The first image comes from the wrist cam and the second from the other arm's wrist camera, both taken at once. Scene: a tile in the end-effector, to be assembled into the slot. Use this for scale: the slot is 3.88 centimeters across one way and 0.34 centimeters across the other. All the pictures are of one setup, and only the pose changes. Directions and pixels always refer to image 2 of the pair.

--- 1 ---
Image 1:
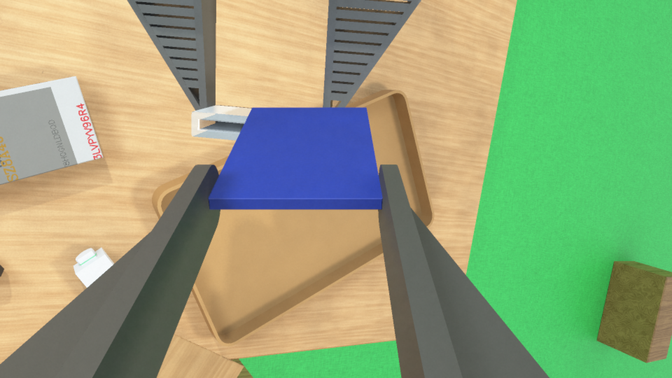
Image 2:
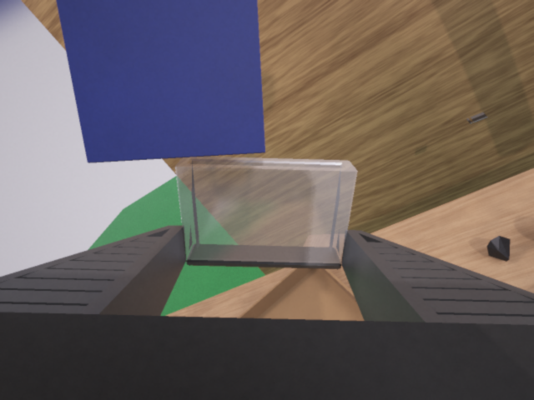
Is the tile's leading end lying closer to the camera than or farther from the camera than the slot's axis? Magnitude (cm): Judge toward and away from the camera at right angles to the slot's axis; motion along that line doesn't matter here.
Closer, 0.55 cm
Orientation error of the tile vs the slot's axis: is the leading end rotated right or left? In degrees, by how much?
Right, 2.8°
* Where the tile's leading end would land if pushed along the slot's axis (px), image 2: (181, 172)
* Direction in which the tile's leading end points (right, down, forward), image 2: [0.05, 0.97, 0.22]

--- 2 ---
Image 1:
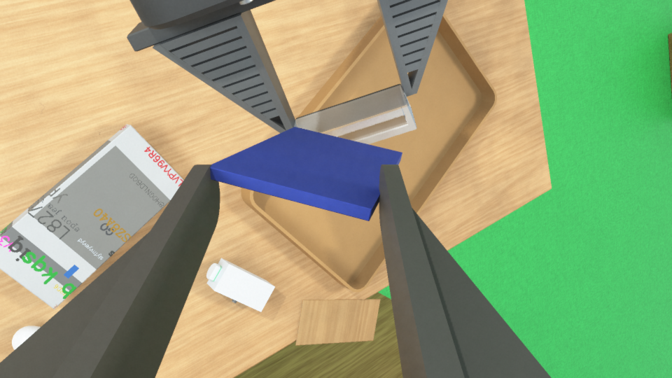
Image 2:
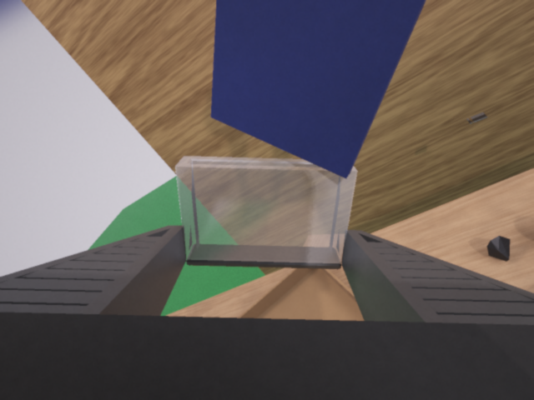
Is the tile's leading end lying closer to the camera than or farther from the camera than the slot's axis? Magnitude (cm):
Closer, 0.03 cm
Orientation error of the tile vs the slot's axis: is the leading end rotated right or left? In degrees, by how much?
Left, 8.7°
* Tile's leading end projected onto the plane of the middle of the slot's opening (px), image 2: (274, 163)
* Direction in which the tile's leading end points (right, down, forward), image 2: [-0.17, 0.75, 0.64]

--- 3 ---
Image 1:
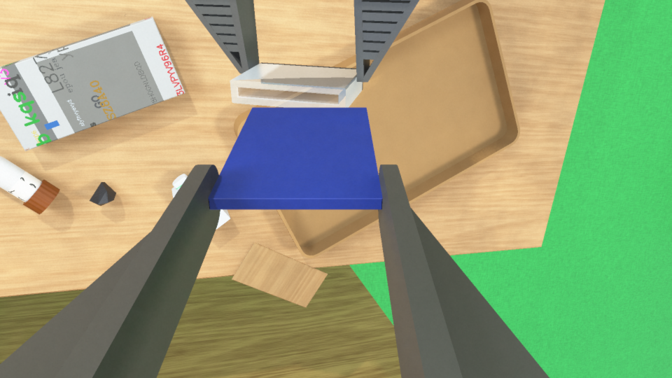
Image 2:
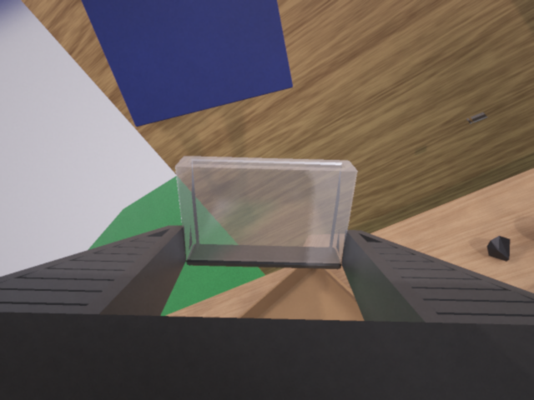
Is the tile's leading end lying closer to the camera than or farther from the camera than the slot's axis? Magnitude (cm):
Farther, 0.17 cm
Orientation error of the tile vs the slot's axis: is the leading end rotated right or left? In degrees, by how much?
Right, 14.9°
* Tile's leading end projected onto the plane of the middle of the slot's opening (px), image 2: (216, 161)
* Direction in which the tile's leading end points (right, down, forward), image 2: [0.23, 0.88, 0.42]

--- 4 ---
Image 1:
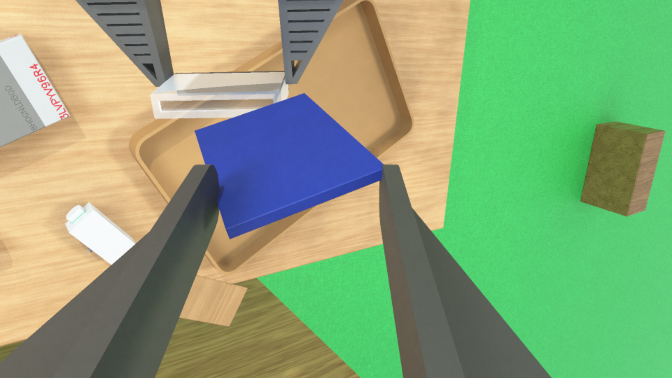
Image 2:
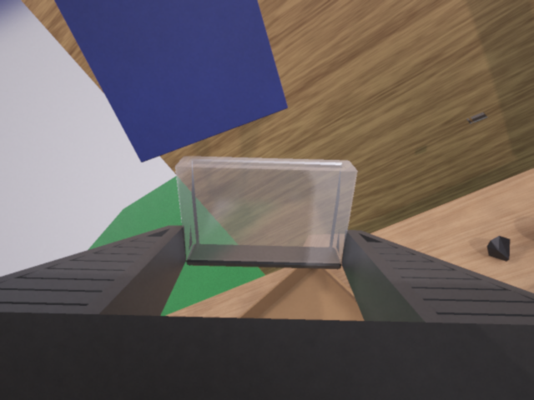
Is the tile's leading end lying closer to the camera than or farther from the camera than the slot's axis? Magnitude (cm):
Farther, 0.27 cm
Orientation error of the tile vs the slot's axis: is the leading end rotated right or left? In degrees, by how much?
Right, 19.5°
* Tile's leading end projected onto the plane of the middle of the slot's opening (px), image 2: (217, 160)
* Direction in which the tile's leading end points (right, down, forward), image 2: [0.31, 0.86, 0.40]
